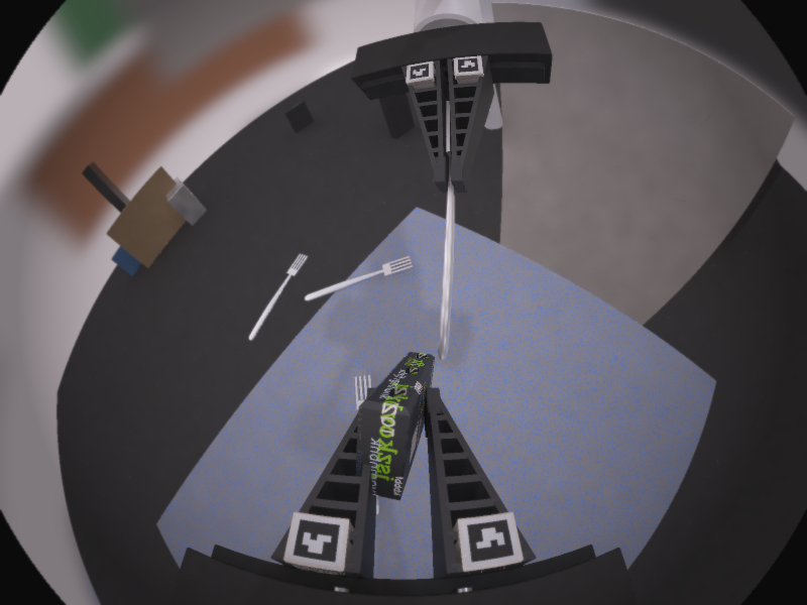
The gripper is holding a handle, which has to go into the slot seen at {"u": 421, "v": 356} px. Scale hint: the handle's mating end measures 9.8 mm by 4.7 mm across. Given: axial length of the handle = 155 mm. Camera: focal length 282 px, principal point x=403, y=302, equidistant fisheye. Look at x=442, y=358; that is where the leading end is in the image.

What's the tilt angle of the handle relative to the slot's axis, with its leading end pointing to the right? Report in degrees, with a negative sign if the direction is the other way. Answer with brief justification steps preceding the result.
Leading end at x=442, y=358
50 mm back along its center line: x=448, y=269
If it were straight, that would be at x=451, y=269
The difference has a component of 3.6 px to the left
At about 1.8 px/mm, that's 3.6 / 1.8 = 2.0 mm
Its back end leans asin(2.0 / 50) = 2° that way, so its leading end points to the right
Final answer: +2
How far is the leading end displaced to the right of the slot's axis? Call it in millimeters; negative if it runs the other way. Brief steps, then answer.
Leading end at x=442, y=358, slot at x=421, y=356
Gap along the axis ≈ 0.2 mm
Pushed straight in, it lands at x=442, y=358
Its miss has a component of 21.4 px to the right
Scale that way ≈ 1.76 px/mm
Offset = 21.4 / 1.76 = 12.2 mm
Final answer: +12.2
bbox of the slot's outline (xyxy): [415, 354, 426, 358]
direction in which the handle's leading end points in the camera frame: [-0.05, 1.00, 0.06]
